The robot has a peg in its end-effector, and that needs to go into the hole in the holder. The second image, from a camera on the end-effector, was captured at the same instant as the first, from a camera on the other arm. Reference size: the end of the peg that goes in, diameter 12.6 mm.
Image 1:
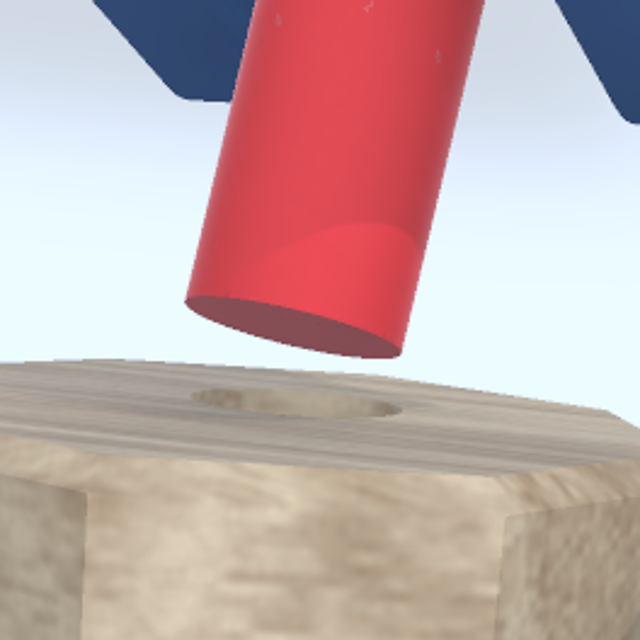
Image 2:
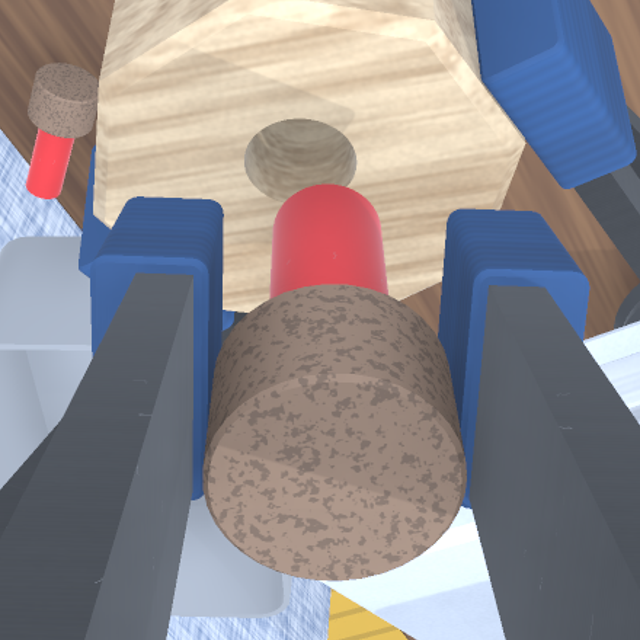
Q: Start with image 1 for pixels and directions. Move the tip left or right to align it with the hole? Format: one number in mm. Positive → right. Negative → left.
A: 0.5
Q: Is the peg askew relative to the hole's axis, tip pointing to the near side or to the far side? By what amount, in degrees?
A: 14.2 degrees to the near side
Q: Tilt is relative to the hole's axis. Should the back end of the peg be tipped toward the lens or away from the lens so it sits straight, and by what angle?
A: Toward the lens, 14.2°
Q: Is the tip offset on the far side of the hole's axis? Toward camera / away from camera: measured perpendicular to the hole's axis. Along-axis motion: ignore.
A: No
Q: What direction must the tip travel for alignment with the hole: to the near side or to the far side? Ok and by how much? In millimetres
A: 7.0 mm to the far side
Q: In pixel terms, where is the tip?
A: (293, 328)
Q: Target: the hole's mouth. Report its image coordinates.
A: (296, 402)
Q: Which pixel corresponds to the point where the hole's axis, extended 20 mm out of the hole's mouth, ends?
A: (321, 56)
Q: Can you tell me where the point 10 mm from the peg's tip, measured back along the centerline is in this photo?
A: (334, 155)
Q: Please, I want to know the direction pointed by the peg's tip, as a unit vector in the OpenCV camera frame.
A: [-0.23, 0.97, 0.01]
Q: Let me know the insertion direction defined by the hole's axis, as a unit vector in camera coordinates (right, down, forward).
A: [-0.07, 0.97, 0.25]
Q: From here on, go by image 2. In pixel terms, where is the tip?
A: (327, 233)
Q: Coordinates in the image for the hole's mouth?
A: (300, 163)
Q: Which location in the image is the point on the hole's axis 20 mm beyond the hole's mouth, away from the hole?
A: (296, 291)
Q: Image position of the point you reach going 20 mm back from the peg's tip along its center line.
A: (329, 324)
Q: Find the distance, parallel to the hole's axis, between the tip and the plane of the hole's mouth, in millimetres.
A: 5.0 mm
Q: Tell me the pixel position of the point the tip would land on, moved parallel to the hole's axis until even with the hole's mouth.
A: (327, 204)
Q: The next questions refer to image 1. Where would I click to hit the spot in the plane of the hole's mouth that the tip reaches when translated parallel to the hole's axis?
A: (286, 416)
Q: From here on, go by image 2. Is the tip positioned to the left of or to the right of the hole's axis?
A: Right
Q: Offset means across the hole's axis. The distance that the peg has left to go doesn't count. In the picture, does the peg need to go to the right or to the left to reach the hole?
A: It needs to go to the left.
